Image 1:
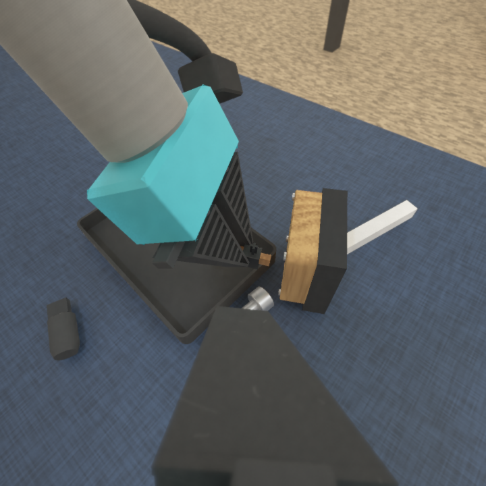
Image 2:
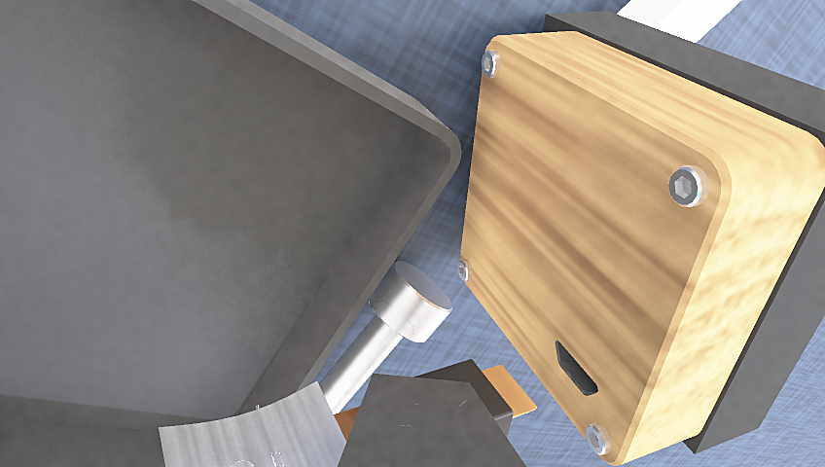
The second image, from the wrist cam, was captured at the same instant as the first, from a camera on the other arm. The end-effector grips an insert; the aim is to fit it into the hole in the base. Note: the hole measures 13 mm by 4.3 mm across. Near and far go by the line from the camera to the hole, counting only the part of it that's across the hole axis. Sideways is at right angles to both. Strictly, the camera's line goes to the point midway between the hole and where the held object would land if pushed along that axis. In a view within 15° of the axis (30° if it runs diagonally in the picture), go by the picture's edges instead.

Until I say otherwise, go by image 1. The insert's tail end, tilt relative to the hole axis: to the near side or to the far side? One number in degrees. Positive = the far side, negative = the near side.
-2
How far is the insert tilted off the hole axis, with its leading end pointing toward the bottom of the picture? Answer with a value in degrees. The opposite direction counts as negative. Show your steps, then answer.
Leading end at [269, 261]
10 mm back along its center line: [256, 258]
If it were straight, that would be at [255, 259]
The difference has a component of 1.3 px toward the top of the picture
At about 1.41 px/mm, that's 1.3 / 1.41 = 0.9 mm
Its tail end leans asin(0.9 / 10) = 5° that way, so its leading end points toward the bottom of the picture
So: 5
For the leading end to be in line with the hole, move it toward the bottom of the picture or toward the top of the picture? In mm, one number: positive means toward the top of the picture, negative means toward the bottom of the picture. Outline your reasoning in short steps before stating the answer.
Leading end at [269, 261], hole at [285, 256]
Gap along the axis ≈ 10.6 mm
Pushed straight in, it lands at [284, 263]
Its miss has a component of 7.3 px toward the bottom of the picture
Scale that way ≈ 1.43 px/mm
Offset = 7.3 / 1.43 = 5.1 mm
So: 5.1
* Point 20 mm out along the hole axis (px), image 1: [257, 252]
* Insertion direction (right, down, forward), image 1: [0.98, 0.14, -0.16]
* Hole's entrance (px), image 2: [574, 370]
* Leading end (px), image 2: [517, 390]
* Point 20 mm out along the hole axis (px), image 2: [484, 398]
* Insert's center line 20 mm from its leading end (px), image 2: [428, 422]
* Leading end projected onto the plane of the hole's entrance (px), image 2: [561, 376]
